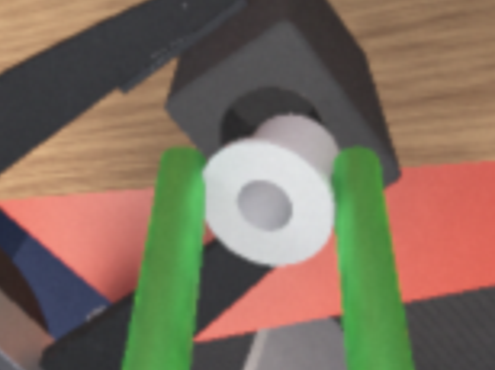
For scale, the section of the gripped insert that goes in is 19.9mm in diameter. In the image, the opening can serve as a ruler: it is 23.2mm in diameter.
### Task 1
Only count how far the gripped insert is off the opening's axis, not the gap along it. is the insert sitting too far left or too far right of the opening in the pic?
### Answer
too far right
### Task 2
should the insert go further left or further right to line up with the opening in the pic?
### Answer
further left
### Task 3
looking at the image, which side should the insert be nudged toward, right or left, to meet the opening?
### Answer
left
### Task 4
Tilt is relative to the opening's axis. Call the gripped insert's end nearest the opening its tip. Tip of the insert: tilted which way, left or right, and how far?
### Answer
17.7° to the right
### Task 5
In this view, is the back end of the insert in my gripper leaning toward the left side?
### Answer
Yes
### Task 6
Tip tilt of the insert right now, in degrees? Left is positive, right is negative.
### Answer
-17.7°
